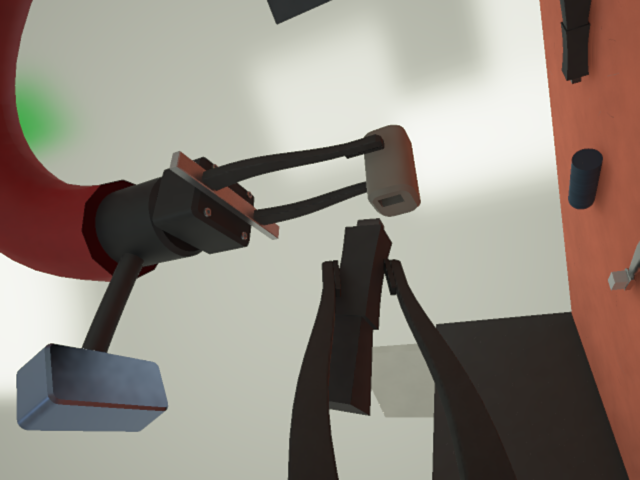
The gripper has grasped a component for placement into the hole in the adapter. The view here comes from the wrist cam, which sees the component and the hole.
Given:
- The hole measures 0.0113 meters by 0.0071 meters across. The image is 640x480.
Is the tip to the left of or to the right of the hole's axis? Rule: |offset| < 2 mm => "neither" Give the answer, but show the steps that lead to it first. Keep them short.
Tip at x=371, y=222, hole at x=391, y=200
Gap along the axis ≈ 11.5 mm
Pushed straight in, it lands at x=369, y=201
Its miss has a component of 21.6 px to the left
Scale that way ≈ 2.13 px/mm
Offset = 21.6 / 2.13 = 10.1 mm
So: left

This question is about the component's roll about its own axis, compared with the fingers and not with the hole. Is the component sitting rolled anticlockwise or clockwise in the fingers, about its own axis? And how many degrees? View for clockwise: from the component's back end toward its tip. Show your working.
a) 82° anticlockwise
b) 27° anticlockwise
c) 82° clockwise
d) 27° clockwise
Across its tip, its midline runs from x=360, y=223 to x=381, y=221
Square in the fingers, that would run from x=360, y=220 to x=382, y=224
So it's rolled about 27° anticlockwise
So: b

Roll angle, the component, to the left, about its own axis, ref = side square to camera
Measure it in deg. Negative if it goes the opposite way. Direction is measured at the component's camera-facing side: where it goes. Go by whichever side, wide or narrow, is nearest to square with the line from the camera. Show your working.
Across its tip, its midline runs from x=360, y=223 to x=381, y=221
Square to the camera, that would run from x=360, y=220 to x=382, y=224
So it's rolled about 26° to the left
So: 26

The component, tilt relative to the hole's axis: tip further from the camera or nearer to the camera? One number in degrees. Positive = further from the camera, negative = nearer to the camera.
5

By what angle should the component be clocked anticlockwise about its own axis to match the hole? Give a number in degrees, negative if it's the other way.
1
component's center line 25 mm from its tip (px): x=362, y=270
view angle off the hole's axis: 59°
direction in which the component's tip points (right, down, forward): [0.21, -0.85, 0.48]
